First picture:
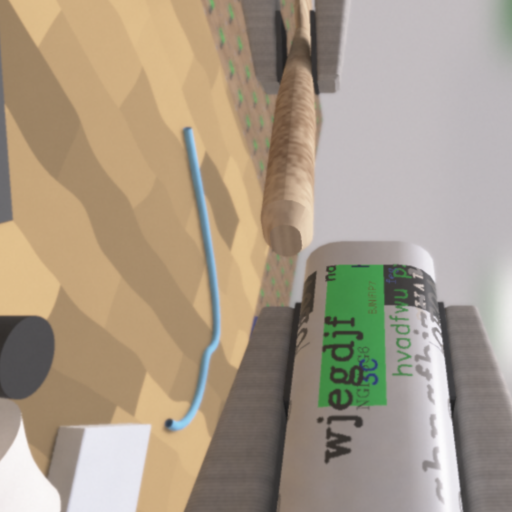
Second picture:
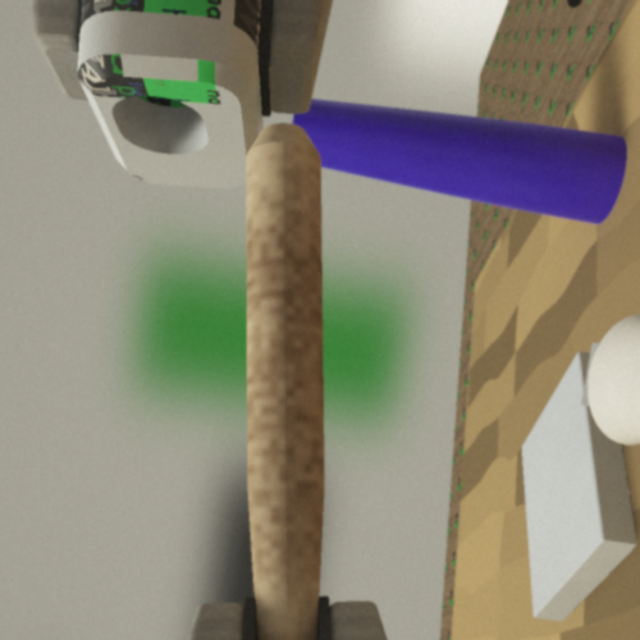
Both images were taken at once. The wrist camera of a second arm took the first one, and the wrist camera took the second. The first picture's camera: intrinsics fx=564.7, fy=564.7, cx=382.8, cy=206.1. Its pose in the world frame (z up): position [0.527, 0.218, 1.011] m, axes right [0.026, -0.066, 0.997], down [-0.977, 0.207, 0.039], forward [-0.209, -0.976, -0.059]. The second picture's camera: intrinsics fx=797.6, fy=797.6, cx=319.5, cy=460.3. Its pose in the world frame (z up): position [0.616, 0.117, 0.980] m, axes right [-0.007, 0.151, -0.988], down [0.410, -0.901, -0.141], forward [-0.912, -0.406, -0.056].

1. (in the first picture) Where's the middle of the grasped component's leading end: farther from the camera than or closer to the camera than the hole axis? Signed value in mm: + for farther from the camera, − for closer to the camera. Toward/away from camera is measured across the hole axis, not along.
-7
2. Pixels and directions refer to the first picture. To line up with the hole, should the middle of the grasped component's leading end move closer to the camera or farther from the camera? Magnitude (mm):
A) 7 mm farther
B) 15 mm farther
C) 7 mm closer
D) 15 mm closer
A
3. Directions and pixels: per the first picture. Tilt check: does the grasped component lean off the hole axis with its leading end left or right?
Right
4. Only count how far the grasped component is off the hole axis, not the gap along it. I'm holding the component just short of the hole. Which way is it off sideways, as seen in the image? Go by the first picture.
Left.
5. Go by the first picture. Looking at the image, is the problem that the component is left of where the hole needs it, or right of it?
It's left of it.
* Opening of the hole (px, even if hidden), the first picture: [379, 288]
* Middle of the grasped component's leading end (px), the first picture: [286, 241]
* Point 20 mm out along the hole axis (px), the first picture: [378, 223]
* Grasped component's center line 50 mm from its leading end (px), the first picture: [296, 110]
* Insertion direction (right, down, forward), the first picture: [0.02, 0.65, -0.76]
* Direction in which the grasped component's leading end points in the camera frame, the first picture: [0.08, 0.65, -0.76]
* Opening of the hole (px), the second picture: [161, 127]
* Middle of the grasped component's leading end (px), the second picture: [283, 138]
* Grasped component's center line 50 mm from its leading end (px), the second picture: [286, 497]
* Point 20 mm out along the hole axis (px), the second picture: [152, 257]
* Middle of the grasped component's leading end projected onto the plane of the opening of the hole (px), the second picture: [285, 104]
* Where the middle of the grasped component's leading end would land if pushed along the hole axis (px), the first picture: [283, 258]
